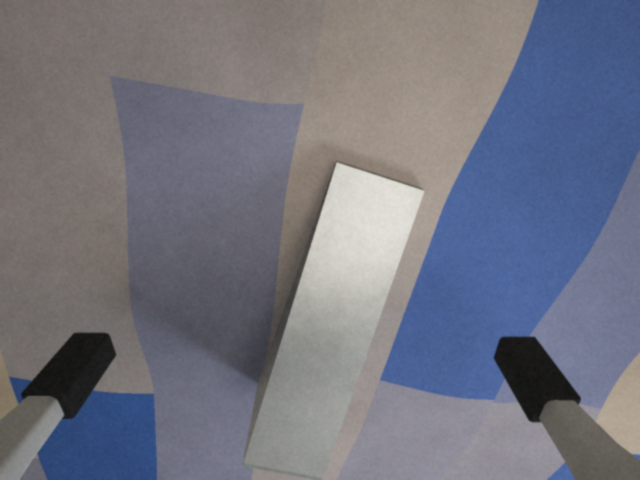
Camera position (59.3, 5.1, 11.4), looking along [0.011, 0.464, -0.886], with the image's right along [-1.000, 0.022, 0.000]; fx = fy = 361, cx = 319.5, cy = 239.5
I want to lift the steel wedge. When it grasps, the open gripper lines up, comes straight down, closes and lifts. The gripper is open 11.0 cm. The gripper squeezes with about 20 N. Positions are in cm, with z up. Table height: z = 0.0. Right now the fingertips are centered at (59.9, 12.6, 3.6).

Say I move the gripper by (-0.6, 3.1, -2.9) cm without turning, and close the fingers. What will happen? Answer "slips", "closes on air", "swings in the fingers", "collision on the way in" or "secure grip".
secure grip

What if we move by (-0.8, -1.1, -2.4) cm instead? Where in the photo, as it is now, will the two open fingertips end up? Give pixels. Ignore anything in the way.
(164, 266) and (494, 269)

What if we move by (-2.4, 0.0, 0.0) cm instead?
(196, 342) and (578, 346)

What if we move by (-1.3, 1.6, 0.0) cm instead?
(171, 382) and (528, 385)

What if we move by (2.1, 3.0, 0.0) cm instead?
(77, 414) and (412, 417)
